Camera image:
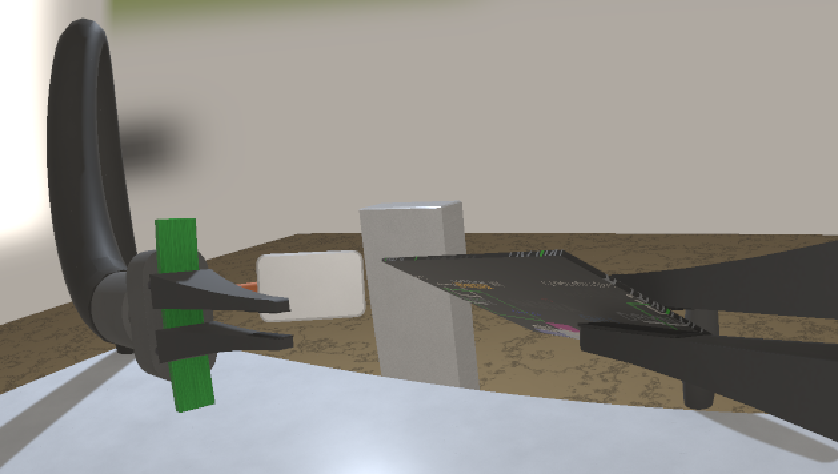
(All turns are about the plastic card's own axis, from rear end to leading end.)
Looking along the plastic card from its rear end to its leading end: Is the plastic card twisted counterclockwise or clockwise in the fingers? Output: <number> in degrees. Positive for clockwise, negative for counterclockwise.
22
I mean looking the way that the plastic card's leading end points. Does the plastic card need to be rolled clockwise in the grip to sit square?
no
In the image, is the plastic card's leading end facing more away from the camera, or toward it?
away
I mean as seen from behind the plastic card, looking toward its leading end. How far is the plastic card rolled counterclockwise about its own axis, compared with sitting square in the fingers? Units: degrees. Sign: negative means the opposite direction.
-22
